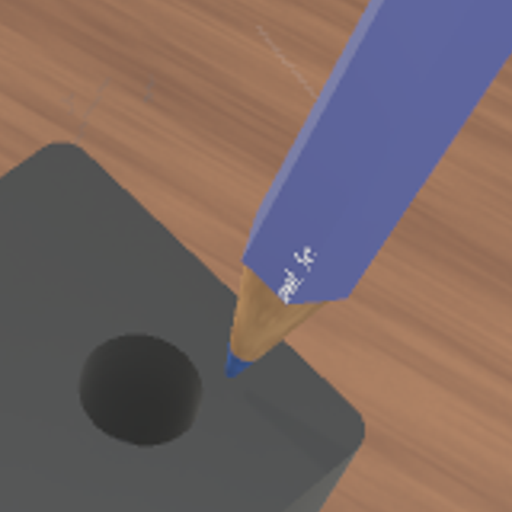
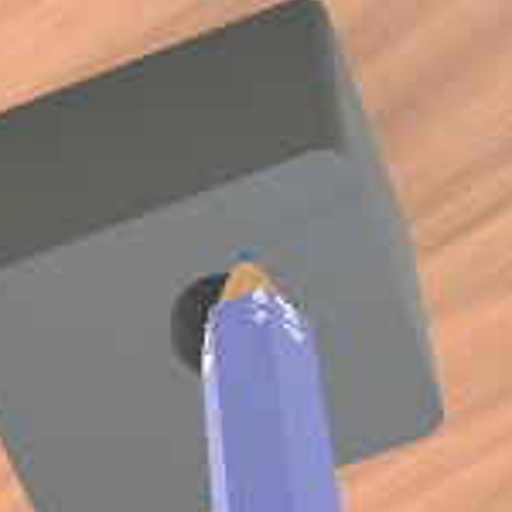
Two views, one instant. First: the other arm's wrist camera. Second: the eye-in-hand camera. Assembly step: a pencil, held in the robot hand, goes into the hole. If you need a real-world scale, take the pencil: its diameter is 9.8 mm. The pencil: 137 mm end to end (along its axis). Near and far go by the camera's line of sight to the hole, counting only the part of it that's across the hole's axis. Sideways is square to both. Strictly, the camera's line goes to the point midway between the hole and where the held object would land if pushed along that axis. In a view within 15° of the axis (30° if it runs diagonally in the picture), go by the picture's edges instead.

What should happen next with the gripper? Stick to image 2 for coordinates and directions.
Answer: Swing the pencil's rear end 5° farther from the camera, pivoting on its leading end. Shift the pencil 2.1 mm left and 7.6 mm farther from the camera. Then slide it straight in.
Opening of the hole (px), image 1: (140, 389)
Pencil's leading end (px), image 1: (230, 373)
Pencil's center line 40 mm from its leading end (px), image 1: (394, 100)
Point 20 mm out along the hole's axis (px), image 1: (178, 277)
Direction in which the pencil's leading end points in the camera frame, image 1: [-0.09, 0.49, 0.87]
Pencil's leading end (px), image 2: (244, 256)
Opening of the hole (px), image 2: (227, 327)
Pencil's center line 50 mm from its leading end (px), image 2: (273, 492)
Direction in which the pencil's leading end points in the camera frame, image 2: [-0.01, -0.54, 0.84]
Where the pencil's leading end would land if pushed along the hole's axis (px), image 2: (244, 250)
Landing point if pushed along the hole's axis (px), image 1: (227, 379)
